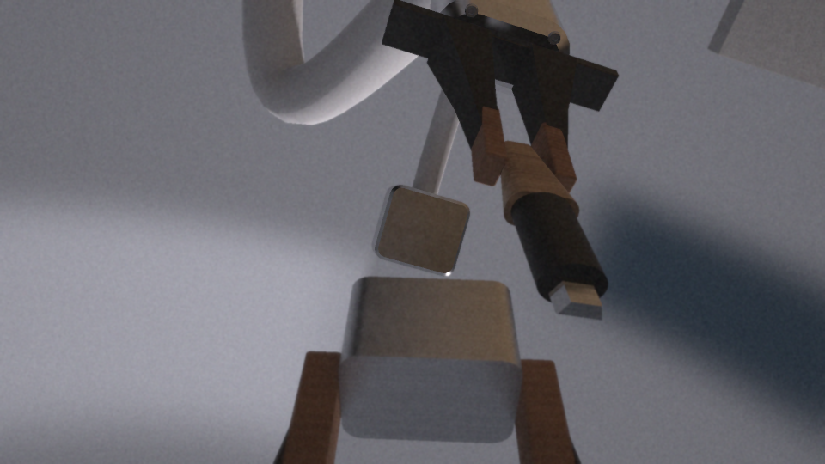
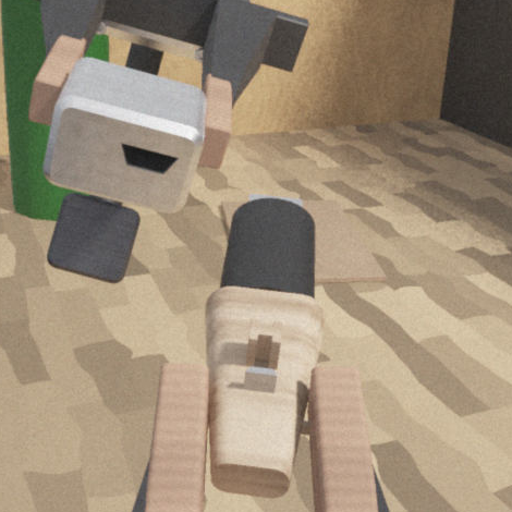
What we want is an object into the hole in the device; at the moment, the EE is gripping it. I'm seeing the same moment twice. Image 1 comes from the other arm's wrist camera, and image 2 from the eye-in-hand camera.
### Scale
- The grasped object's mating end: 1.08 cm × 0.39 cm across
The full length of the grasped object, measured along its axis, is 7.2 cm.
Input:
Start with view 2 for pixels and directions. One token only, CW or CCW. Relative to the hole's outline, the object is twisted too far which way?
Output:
CCW

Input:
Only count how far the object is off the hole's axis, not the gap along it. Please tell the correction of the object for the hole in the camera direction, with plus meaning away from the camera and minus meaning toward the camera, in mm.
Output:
-5.9 mm

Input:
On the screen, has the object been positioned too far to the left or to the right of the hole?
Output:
It has been positioned too far to the right.

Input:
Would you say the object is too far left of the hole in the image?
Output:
No

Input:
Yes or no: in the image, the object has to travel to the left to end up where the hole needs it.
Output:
Yes

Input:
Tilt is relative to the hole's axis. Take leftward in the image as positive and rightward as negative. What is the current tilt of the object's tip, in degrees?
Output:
-5°

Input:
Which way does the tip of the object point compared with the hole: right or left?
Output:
Right
